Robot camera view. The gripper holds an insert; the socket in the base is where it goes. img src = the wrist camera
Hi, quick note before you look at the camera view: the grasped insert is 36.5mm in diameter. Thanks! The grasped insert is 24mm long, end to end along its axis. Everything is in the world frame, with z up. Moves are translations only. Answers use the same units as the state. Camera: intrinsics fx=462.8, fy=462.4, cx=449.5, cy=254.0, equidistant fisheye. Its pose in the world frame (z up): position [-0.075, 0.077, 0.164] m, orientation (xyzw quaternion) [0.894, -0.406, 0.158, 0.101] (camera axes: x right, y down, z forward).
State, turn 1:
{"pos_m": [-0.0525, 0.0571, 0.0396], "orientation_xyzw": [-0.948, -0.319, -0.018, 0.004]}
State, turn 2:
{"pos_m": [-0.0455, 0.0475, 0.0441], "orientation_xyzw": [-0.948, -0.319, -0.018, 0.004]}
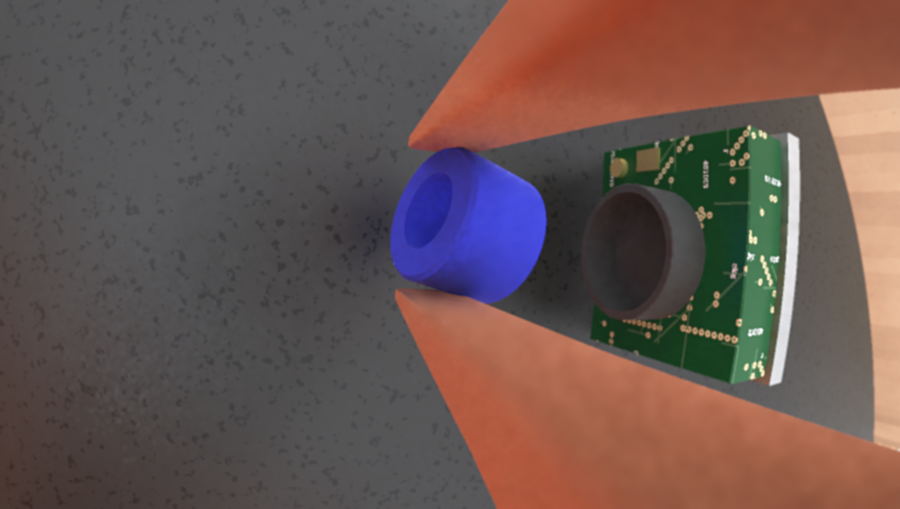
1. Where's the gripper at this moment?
[-0.0455, 0.0475, 0.0441]

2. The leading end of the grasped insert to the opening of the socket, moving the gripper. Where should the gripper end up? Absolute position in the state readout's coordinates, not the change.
[-0.0198, 0.0131, 0.0491]
